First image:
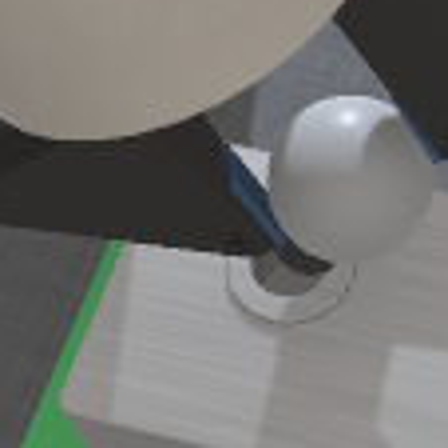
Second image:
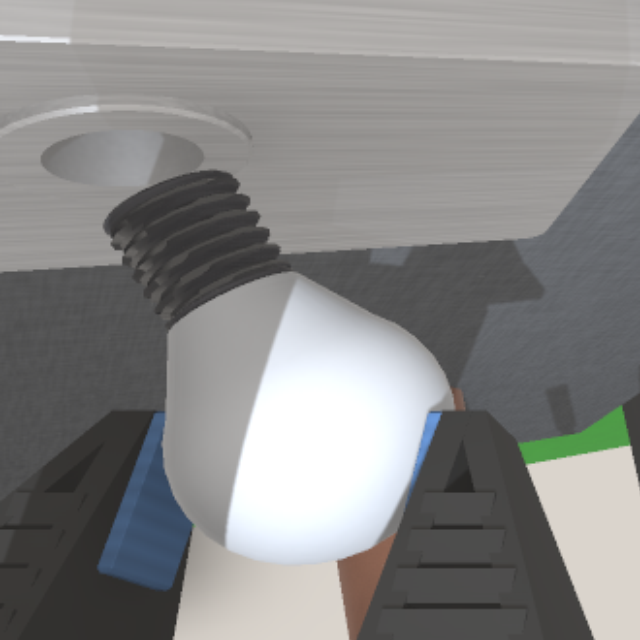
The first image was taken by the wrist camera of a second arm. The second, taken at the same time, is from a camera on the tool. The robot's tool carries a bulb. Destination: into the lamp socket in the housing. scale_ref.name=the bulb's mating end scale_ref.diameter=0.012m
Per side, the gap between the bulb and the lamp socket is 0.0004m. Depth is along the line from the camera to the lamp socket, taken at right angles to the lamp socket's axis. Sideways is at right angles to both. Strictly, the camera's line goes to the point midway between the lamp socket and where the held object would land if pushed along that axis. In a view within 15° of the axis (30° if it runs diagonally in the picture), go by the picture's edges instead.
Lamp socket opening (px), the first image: (290, 261)
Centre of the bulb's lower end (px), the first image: (307, 241)
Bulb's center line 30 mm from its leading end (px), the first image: (357, 171)
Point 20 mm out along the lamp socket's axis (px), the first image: (274, 199)
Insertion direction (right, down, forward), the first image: [-0.02, 0.53, 0.85]
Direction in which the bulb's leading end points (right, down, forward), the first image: [-0.37, 0.40, 0.84]
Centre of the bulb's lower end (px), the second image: (168, 200)
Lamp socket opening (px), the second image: (125, 159)
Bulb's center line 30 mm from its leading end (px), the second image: (336, 462)
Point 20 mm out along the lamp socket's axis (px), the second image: (144, 355)
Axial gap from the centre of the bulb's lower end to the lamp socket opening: 5.2 mm
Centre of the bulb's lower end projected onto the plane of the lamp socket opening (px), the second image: (163, 151)
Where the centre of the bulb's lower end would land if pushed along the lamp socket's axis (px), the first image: (310, 256)
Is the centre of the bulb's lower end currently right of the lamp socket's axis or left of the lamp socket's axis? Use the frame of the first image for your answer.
Right
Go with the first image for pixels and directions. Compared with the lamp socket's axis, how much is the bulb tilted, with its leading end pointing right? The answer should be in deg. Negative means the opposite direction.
-17.7
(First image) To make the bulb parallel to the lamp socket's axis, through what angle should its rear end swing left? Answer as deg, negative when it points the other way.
17.7
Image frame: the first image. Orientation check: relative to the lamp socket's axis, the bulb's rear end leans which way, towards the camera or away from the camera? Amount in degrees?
Towards, 12.7°
